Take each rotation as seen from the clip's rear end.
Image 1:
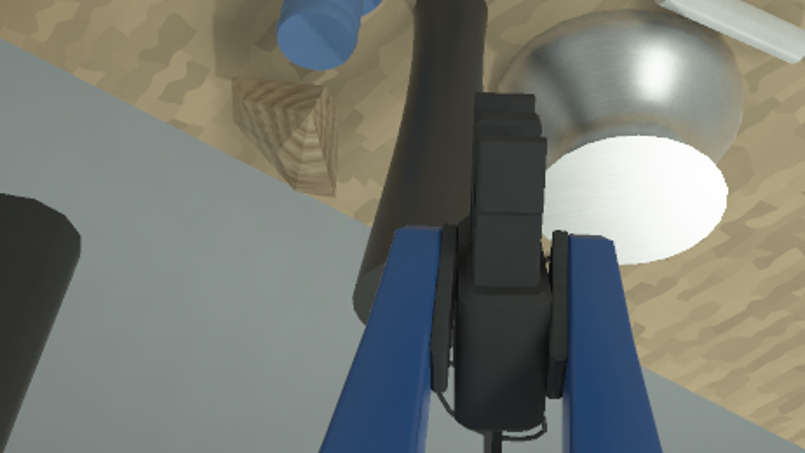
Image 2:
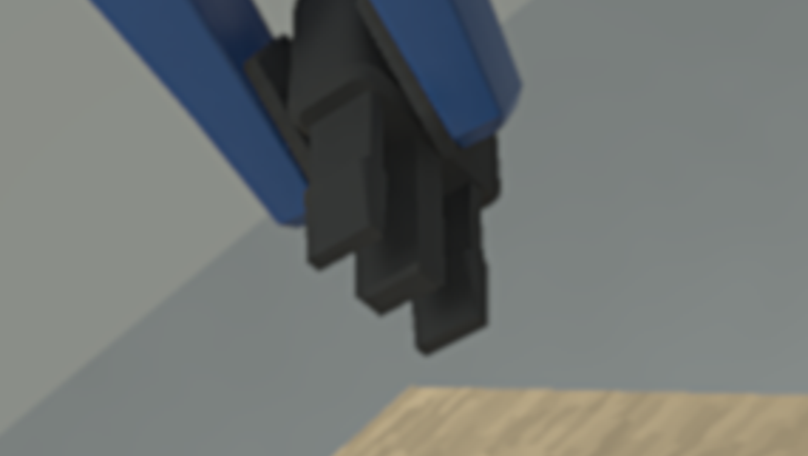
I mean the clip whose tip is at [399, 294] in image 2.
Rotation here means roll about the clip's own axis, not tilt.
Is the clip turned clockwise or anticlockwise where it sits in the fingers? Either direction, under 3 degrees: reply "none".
Clockwise
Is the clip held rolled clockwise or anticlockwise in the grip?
Clockwise
